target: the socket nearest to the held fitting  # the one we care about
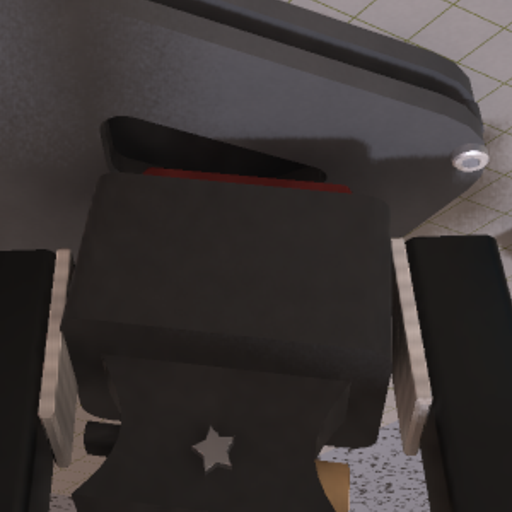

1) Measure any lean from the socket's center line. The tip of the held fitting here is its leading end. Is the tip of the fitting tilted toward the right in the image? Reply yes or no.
yes
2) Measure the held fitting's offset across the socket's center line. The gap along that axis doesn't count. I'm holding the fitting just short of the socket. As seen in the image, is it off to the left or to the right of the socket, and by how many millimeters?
To the right, 5.6 mm
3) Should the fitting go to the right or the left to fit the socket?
It should go to the left.
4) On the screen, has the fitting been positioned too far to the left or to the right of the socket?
It has been positioned too far to the right.
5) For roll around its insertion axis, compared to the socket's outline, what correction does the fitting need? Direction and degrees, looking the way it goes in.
Clockwise 29°
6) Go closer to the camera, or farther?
Closer.
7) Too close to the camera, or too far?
Too far.
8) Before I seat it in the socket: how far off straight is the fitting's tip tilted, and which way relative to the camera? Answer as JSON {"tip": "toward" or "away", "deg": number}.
{"tip": "away", "deg": 3}
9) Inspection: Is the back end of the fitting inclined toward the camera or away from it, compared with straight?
The back end is inclined 3° toward the camera.
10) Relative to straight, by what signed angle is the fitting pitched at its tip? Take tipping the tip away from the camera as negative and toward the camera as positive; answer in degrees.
-3°
